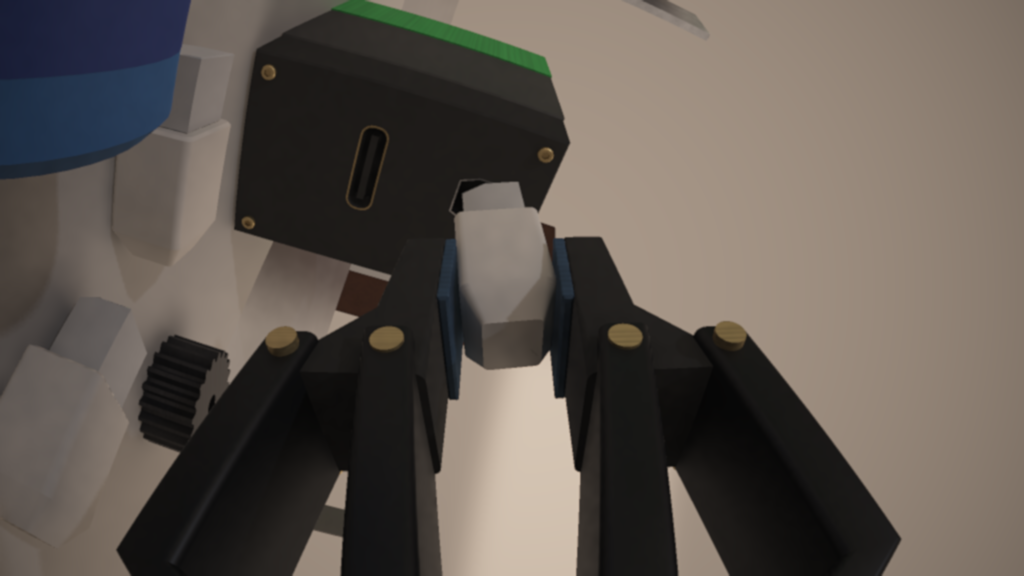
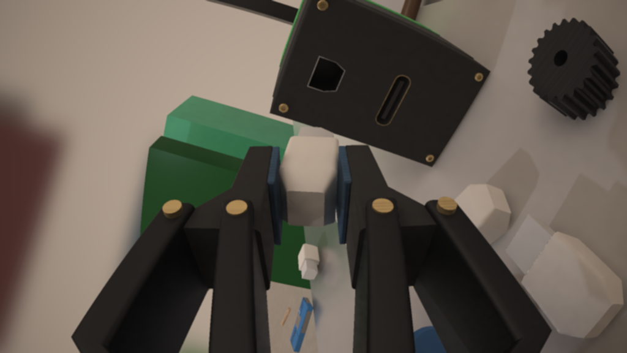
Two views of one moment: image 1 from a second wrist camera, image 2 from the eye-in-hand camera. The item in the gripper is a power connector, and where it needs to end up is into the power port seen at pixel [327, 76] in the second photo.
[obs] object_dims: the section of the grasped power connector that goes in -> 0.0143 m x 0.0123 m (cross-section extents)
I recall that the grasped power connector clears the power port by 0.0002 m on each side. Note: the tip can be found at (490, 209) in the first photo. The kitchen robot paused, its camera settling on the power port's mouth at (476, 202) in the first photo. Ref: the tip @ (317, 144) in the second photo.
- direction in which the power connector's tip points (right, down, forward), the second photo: [0.09, -0.52, 0.85]
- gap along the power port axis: 33.9 mm
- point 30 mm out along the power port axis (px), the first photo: (471, 258)

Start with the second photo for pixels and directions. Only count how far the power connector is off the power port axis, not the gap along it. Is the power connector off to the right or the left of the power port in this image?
The left

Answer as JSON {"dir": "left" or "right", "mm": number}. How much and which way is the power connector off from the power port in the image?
{"dir": "left", "mm": 6.8}
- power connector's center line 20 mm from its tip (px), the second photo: (312, 170)
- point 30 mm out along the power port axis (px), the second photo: (331, 102)

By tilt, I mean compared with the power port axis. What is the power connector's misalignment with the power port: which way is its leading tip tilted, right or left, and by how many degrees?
Right, 5 degrees

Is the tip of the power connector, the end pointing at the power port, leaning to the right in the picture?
Yes

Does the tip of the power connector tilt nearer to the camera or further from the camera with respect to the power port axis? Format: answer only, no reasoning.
further
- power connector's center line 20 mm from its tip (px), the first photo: (499, 266)
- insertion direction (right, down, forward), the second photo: [-0.02, -0.60, 0.80]

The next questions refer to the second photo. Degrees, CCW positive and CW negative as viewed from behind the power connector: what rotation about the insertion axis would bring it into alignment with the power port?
-21°

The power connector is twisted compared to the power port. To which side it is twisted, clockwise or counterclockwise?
Counterclockwise

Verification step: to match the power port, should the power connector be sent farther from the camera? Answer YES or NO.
NO

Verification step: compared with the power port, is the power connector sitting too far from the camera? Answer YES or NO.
YES
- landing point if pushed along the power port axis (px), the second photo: (315, 107)
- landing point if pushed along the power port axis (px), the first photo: (492, 153)

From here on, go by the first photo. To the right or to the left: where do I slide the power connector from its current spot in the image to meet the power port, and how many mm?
To the left, 3.9 mm

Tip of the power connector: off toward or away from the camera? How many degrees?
Toward, 5°

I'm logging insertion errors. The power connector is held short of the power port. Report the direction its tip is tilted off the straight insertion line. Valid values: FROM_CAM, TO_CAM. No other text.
TO_CAM
